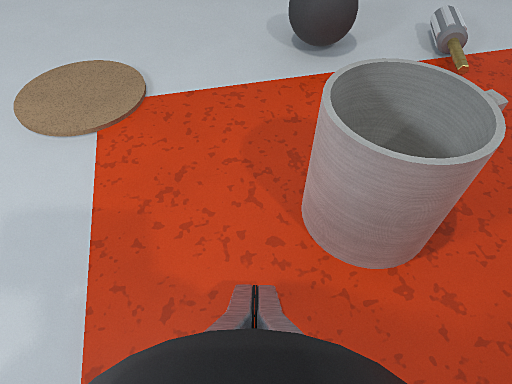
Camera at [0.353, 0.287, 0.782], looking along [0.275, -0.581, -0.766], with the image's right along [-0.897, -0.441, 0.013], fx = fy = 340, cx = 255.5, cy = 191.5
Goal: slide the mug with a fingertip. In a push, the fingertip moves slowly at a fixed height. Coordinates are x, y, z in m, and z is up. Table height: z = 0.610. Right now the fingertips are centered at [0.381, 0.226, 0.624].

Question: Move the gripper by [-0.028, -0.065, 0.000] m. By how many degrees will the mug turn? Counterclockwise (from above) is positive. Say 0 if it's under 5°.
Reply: 0

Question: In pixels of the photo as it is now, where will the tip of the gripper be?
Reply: [348, 219]

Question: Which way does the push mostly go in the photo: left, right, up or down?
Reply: right

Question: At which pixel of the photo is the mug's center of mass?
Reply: [387, 172]

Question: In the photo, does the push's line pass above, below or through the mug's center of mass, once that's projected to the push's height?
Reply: Through it

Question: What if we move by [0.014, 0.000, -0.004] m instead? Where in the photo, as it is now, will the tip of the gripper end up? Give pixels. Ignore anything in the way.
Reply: [229, 286]
